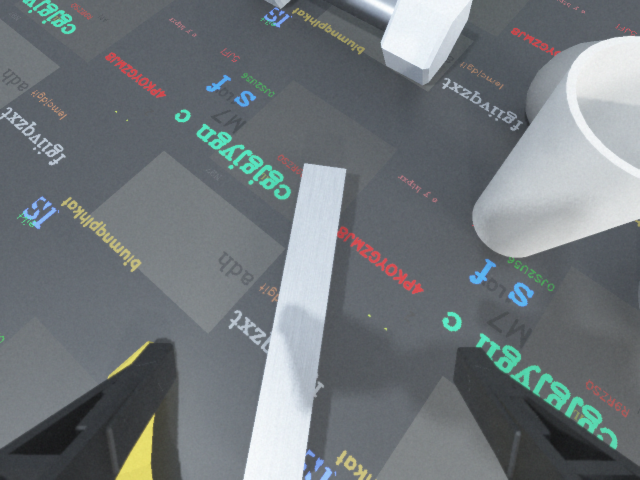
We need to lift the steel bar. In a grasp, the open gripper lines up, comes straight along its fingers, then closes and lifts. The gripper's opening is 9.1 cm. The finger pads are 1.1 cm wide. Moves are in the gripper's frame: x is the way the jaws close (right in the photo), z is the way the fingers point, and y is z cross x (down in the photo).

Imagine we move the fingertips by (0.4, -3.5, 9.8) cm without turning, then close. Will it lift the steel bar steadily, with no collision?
No

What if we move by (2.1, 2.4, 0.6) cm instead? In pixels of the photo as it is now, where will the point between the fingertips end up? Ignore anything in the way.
(373, 411)

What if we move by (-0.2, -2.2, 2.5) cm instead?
(312, 273)

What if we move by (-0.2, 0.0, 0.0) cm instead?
(308, 363)

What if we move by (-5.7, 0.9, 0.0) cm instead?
(144, 385)
